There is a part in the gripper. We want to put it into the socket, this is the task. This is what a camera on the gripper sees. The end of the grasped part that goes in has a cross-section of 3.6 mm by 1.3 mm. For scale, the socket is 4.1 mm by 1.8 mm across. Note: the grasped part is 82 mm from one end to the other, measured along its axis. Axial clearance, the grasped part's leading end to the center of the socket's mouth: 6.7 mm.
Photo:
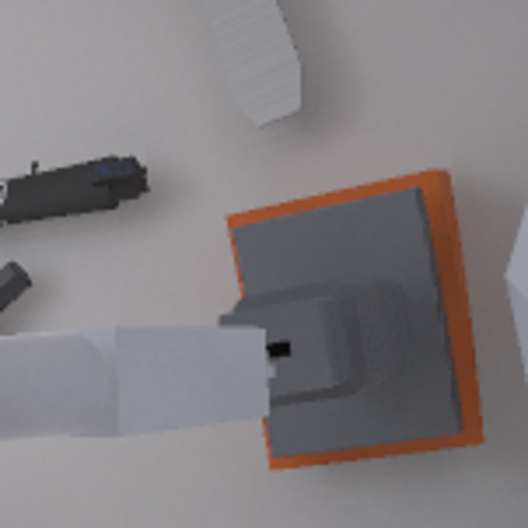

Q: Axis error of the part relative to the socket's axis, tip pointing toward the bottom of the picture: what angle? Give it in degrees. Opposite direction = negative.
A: +5
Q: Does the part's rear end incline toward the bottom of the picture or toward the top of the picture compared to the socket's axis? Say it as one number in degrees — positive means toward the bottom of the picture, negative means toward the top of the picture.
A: -5
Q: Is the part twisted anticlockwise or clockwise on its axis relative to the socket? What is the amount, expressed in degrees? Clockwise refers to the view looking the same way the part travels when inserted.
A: Hard to tell from this view: probably between 20° clockwise and 9° anticlockwise. A closer look or another angle would help.
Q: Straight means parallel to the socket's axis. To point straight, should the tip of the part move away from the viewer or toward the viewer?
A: away
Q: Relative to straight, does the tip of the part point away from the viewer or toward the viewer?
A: toward
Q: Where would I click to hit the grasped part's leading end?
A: (261, 371)
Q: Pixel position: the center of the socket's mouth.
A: (274, 350)
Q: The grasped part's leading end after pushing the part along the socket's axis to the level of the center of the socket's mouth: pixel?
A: (279, 366)
